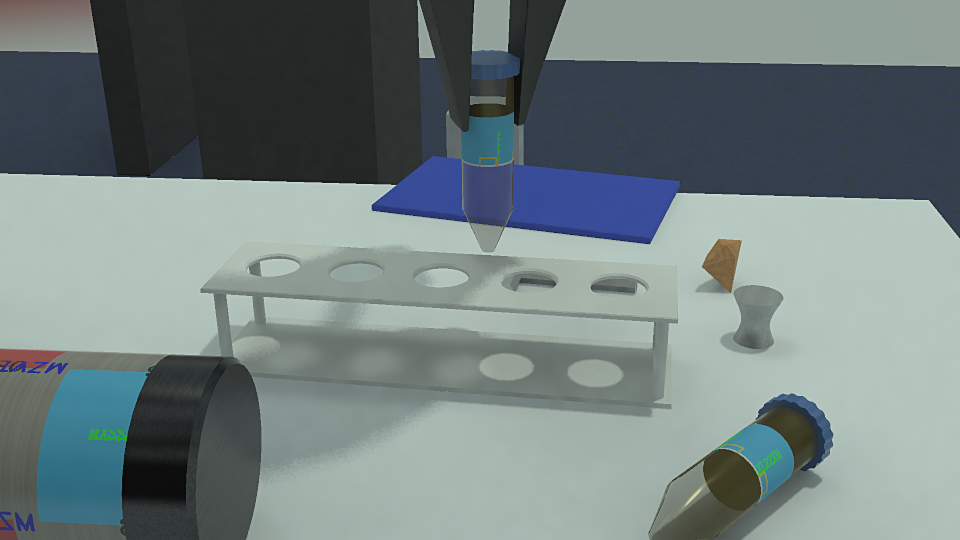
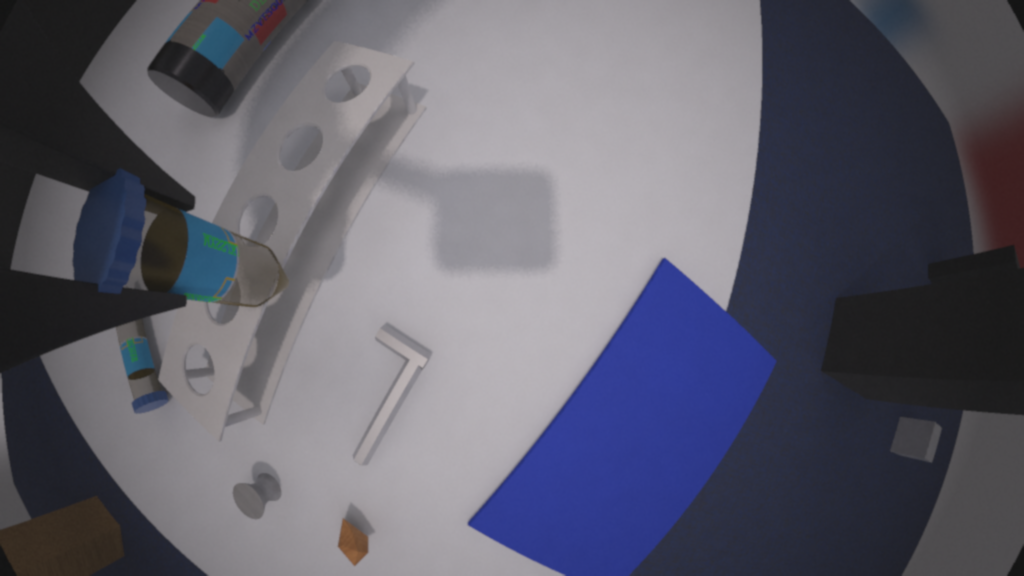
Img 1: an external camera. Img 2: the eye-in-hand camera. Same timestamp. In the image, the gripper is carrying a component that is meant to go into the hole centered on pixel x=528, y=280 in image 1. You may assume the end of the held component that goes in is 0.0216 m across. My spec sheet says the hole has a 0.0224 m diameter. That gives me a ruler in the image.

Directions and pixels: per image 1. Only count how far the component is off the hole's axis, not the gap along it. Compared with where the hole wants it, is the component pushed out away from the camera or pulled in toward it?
Pushed out
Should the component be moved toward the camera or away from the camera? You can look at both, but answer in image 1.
toward the camera
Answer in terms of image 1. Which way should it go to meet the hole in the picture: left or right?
Right
